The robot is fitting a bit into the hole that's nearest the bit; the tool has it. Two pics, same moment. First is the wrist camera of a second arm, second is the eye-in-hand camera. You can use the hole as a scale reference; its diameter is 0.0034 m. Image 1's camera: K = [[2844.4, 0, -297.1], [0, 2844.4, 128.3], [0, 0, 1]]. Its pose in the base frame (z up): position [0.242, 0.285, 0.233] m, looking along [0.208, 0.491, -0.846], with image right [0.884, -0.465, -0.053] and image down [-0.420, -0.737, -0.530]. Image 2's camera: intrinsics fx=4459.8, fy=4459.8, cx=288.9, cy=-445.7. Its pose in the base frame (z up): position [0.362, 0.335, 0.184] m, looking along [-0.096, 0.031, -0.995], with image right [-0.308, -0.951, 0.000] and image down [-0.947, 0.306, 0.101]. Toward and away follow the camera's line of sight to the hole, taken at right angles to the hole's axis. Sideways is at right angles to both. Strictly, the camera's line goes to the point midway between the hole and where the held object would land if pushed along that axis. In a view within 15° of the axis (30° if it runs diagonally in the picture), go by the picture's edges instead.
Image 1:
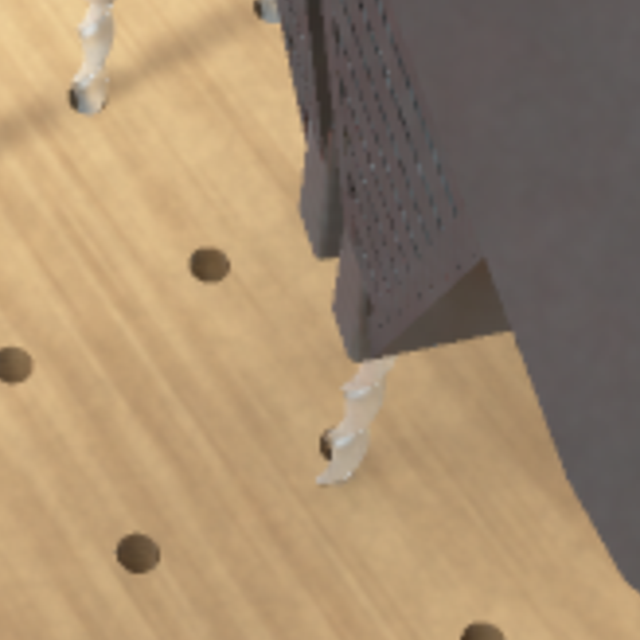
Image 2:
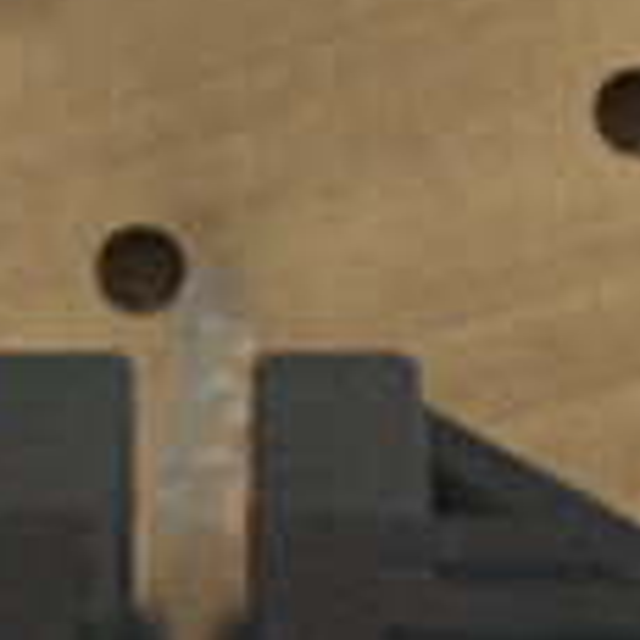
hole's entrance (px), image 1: (340, 446)
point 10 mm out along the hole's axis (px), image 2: (130, 346)
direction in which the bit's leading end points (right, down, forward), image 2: [0.00, -0.10, 0.99]
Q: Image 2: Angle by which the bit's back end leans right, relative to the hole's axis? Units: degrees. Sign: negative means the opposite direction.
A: 0
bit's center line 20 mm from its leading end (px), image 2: (203, 473)
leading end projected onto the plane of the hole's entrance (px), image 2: (214, 304)
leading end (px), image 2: (214, 305)
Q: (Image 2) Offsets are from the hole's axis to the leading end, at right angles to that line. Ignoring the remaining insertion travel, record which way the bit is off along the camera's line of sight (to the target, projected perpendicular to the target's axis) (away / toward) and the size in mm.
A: Away, 1 mm
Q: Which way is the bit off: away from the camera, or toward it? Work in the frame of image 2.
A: away
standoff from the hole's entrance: 0 mm
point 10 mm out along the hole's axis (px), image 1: (358, 389)
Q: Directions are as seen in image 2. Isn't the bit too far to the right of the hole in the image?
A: Yes
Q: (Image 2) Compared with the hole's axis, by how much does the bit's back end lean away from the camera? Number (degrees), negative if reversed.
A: 0
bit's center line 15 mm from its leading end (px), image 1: (362, 392)
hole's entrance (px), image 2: (140, 270)
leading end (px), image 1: (335, 478)
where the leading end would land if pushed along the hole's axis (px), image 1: (335, 479)
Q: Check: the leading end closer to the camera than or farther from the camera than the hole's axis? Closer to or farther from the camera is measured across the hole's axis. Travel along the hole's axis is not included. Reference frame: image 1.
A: closer
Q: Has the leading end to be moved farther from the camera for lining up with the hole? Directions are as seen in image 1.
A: yes
